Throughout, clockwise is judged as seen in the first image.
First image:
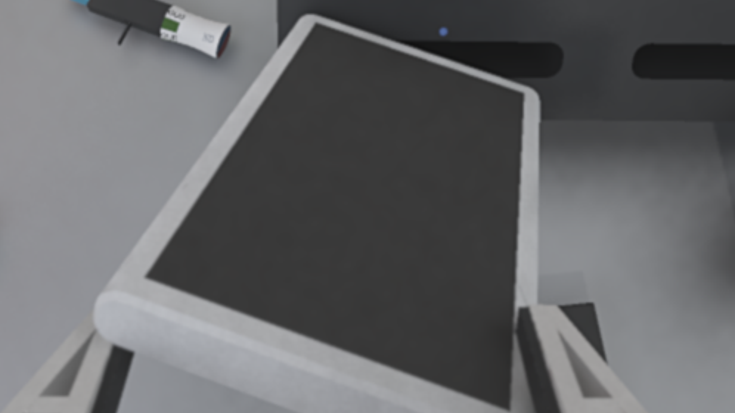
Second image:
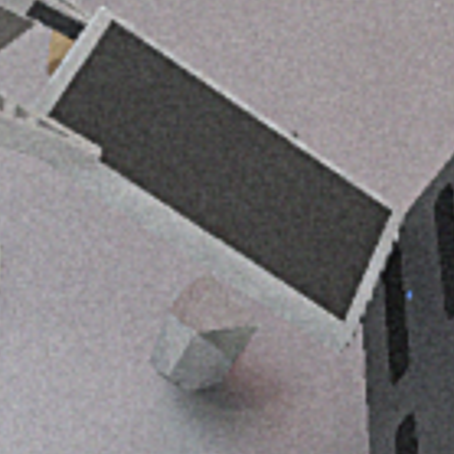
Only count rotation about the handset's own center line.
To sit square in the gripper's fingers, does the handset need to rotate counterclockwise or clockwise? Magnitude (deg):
Counterclockwise, 14.5°
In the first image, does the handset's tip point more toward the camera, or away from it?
Away
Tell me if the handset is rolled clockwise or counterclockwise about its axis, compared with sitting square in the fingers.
Clockwise
